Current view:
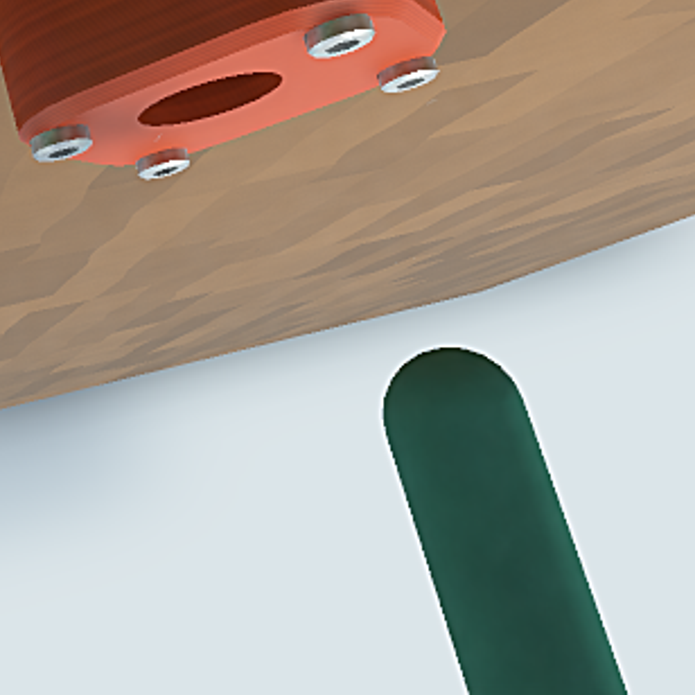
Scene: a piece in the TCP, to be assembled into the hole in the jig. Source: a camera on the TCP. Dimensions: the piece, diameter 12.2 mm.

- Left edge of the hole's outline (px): [138, 121]
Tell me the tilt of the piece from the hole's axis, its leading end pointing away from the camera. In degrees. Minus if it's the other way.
3
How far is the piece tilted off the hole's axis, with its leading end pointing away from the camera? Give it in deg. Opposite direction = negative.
3
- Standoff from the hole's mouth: 26.2 mm
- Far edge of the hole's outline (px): [218, 114]
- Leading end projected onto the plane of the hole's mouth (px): [341, 80]
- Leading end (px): [431, 350]
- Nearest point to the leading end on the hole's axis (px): [295, 384]
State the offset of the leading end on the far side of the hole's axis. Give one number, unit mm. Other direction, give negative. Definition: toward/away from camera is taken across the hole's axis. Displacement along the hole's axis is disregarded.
8.0
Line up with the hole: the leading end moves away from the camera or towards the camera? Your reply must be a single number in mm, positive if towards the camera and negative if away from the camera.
8.0
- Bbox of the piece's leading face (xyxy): [418, 347, 444, 354]
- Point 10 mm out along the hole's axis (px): [241, 204]
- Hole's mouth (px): [209, 100]
